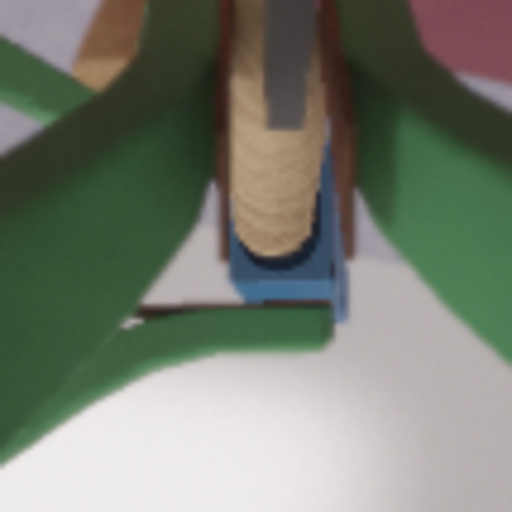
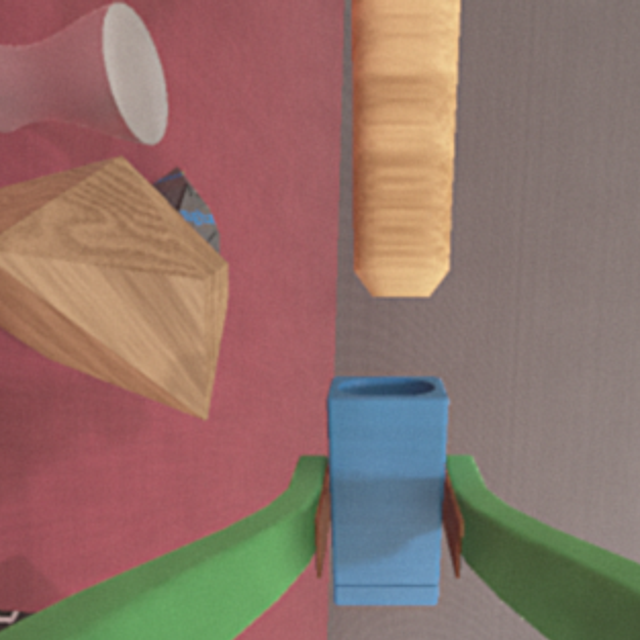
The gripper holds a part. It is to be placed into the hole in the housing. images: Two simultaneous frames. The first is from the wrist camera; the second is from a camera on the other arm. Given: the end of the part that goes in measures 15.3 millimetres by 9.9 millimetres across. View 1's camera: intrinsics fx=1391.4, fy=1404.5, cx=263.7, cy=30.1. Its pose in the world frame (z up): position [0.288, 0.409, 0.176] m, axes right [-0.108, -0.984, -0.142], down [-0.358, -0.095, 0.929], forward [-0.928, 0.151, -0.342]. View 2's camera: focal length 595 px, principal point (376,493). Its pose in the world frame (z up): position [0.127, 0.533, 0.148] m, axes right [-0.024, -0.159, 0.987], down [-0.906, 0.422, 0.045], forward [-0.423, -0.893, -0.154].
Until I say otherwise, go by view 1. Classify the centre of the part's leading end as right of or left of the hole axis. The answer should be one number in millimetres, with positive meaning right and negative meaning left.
0.7
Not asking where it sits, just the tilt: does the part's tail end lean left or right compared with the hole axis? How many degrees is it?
6.4° right
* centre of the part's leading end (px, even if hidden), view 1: (272,201)
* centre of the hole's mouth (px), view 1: (278,210)
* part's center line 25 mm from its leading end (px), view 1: (273,151)
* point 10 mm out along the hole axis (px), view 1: (270,193)
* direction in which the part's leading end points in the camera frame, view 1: [0.00, 0.33, 0.94]
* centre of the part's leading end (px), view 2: (400,296)
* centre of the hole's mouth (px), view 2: (386,386)
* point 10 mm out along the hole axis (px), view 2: (387,327)
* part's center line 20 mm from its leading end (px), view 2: (403,158)
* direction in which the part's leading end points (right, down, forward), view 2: [-0.01, 0.95, 0.32]
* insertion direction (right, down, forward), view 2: [0.00, 0.90, 0.43]
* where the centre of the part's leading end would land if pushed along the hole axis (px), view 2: (399,385)
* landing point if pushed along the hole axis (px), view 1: (283,225)
